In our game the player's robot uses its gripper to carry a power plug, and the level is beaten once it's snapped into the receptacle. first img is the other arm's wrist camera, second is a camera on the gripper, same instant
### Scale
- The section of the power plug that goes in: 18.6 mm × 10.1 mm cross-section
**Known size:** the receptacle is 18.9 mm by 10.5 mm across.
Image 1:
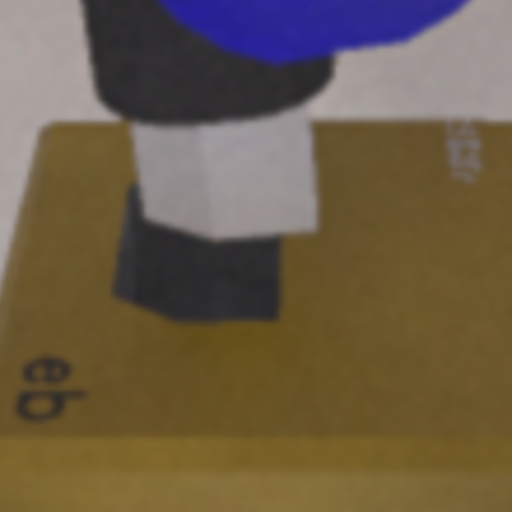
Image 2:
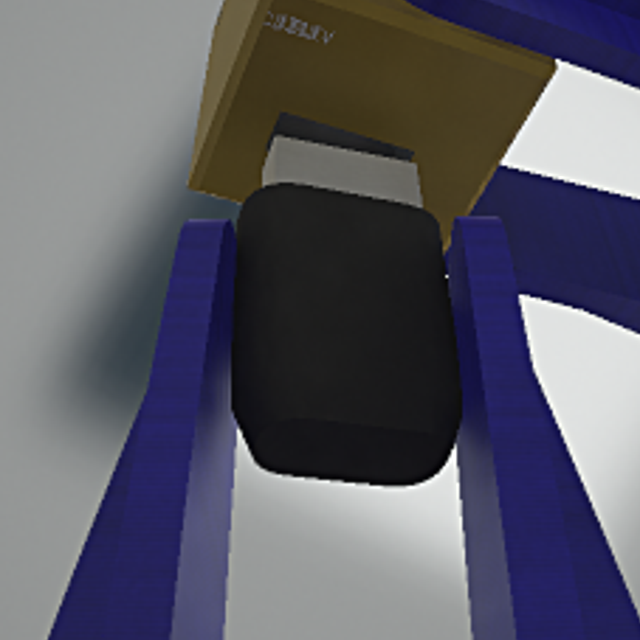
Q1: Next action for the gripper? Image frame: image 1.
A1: Tilt the power plug's tail end 4° to the right and 3° away from the viewer, pivoting on its tip. Roll it 4° clockwise, as seen from its tail end. Move the power plug 2 mm to the left and 1 mm toward the viewer. Then push it straight in.
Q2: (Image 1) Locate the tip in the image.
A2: [226, 153]
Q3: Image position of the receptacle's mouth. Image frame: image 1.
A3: [200, 237]
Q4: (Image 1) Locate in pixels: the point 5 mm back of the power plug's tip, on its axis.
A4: [219, 86]
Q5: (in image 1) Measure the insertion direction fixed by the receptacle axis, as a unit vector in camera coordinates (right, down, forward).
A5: [0.00, 0.77, 0.64]
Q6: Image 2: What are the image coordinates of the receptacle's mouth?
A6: [334, 160]
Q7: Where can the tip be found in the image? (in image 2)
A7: [334, 176]
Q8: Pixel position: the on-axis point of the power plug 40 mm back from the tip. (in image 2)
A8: [351, 440]
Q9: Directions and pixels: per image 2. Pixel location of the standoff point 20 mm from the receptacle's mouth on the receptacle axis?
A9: [335, 263]
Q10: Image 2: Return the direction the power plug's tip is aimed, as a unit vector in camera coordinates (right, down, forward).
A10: [-0.09, -0.77, 0.64]
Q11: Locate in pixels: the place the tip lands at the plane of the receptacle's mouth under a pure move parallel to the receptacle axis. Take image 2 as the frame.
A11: [334, 149]
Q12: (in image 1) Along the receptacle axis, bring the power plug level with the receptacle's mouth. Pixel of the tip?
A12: [228, 231]
